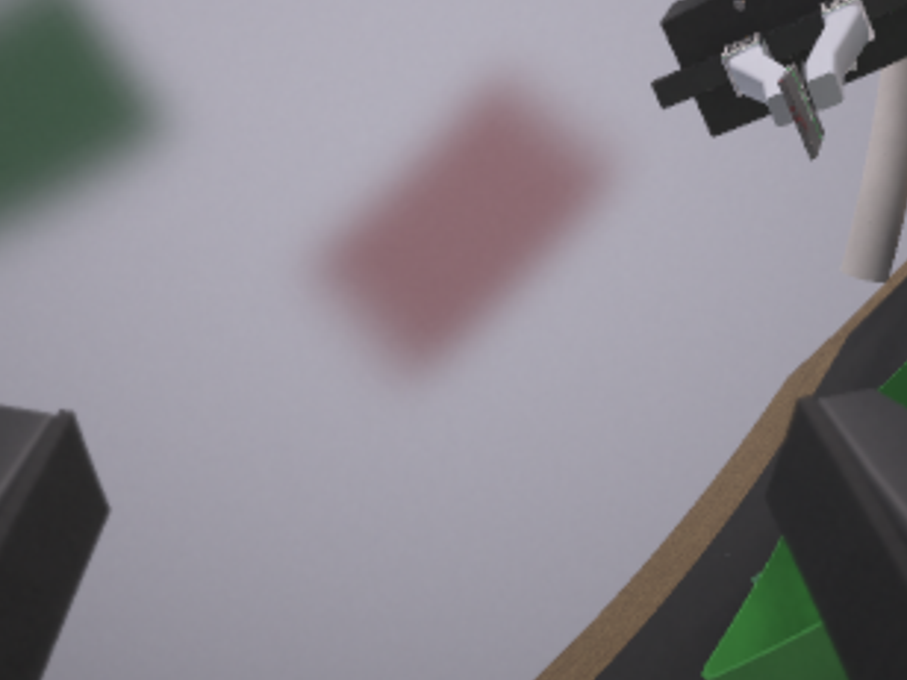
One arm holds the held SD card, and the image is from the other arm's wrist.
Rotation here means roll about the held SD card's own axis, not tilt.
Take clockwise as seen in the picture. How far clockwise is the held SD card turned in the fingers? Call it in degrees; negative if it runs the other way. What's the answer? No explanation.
-3

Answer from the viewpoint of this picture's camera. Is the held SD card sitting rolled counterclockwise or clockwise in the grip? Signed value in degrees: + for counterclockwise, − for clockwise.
+3
